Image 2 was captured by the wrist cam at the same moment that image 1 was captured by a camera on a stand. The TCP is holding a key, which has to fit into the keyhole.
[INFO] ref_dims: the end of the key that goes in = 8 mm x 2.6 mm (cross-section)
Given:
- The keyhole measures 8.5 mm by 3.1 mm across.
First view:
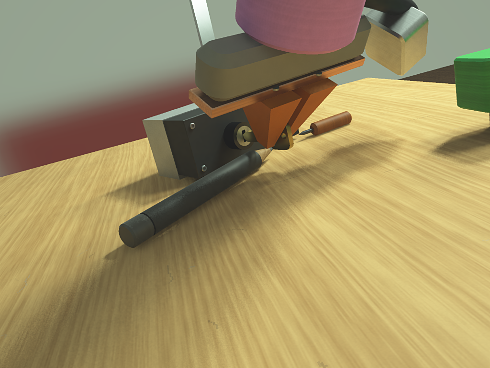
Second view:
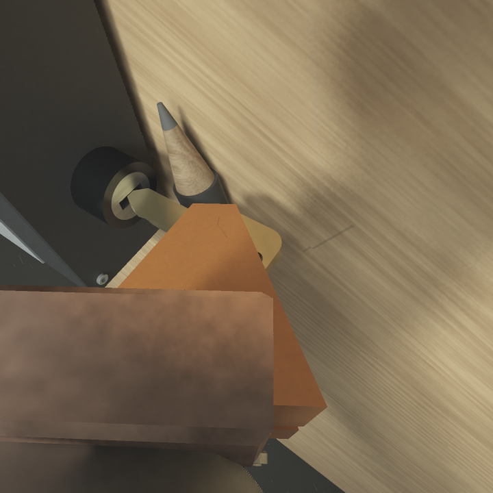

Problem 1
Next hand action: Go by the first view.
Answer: It's lined up and straight, so guide it straight in.
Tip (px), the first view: (244, 135)
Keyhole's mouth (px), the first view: (244, 135)
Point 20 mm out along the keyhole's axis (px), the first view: (263, 136)
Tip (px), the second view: (131, 196)
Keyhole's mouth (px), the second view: (131, 196)
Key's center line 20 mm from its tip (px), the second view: (187, 226)
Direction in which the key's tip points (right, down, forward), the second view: [-0.82, -0.43, 0.37]
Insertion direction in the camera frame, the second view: [-0.84, -0.44, 0.33]
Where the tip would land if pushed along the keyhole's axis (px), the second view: (131, 196)
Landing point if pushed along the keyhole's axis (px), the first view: (244, 135)
